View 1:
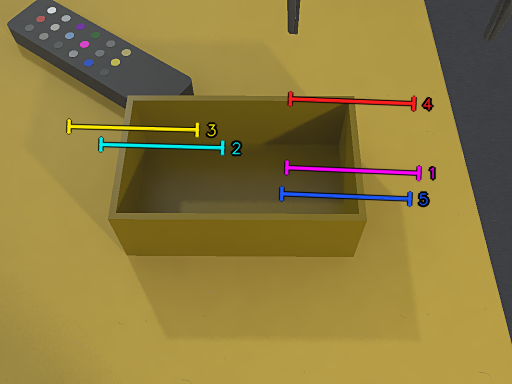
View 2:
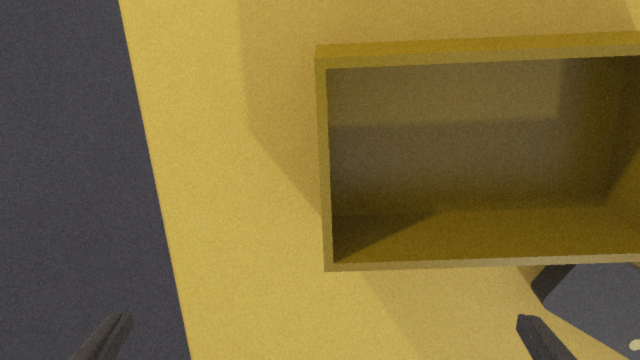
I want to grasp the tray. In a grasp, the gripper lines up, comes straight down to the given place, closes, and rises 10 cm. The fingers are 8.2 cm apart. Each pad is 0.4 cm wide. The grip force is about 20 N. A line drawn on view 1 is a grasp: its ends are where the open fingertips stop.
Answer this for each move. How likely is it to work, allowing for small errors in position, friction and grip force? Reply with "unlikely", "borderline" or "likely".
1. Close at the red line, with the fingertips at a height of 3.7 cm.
unlikely
